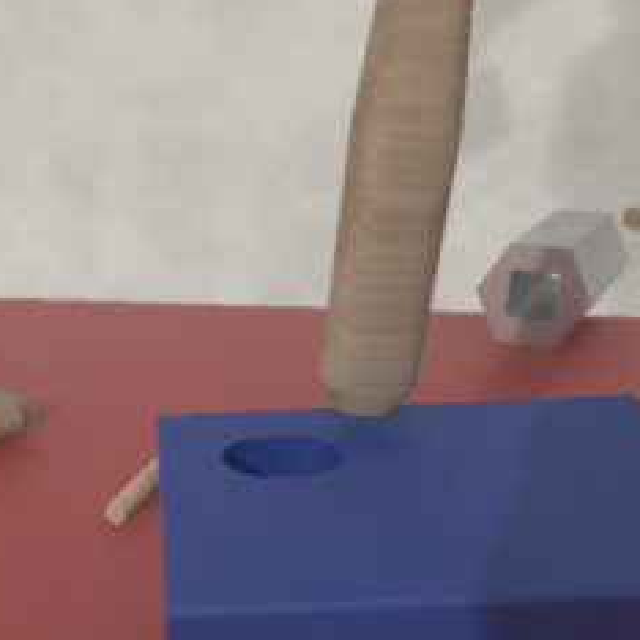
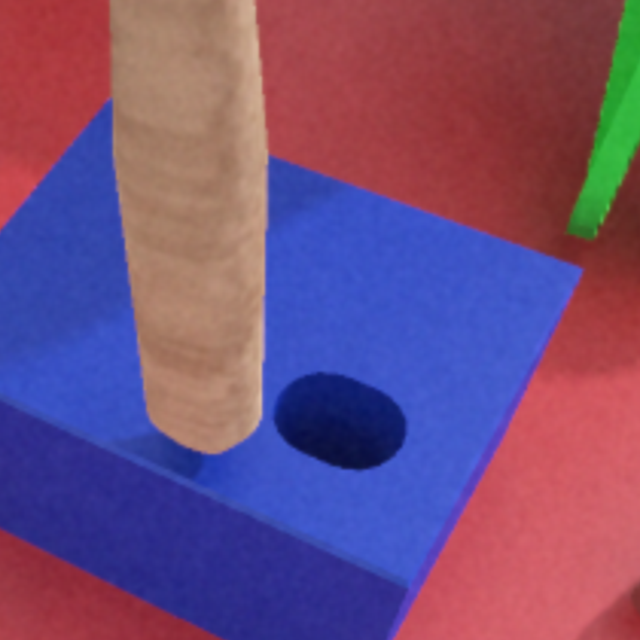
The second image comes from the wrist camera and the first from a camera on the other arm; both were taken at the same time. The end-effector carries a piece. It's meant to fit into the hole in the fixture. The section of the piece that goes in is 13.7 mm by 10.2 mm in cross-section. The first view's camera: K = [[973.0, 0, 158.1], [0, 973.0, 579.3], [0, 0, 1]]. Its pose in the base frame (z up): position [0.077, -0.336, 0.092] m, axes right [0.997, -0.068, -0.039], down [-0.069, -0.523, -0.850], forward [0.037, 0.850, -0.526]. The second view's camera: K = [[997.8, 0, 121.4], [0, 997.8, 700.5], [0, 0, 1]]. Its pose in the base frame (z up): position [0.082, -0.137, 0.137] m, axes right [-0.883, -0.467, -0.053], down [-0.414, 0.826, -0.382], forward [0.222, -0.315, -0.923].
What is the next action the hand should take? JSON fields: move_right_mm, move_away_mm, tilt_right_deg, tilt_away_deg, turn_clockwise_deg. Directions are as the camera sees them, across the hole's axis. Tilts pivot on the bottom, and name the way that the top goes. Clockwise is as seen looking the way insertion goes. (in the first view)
{"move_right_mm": -10.8, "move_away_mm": -12.8, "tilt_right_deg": -4, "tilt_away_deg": -1, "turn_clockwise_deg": 3}

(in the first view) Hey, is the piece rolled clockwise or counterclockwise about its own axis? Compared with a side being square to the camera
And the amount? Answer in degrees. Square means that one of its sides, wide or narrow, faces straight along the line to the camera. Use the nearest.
16.9° counterclockwise

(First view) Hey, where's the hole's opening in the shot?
(282, 455)

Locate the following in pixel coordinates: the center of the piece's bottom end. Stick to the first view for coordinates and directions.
(363, 407)

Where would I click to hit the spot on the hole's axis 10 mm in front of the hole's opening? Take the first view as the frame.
(284, 385)

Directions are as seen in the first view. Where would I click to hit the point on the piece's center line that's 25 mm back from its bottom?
(390, 225)

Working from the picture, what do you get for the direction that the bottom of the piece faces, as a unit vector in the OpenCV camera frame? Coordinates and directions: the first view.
[-0.03, 0.85, 0.53]

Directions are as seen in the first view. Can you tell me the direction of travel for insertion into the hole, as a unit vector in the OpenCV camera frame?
[0.04, 0.85, 0.53]

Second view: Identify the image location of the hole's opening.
(339, 420)

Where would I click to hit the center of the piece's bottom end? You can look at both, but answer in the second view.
(204, 430)

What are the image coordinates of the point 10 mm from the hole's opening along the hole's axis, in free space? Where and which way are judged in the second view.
(352, 363)

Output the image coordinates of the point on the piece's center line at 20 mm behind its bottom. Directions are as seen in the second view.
(197, 301)

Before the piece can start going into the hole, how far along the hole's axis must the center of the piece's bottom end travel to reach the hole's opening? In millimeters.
2 mm

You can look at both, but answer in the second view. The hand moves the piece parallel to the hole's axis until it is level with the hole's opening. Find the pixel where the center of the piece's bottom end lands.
(204, 441)

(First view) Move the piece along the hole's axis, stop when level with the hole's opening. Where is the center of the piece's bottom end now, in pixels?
(362, 421)
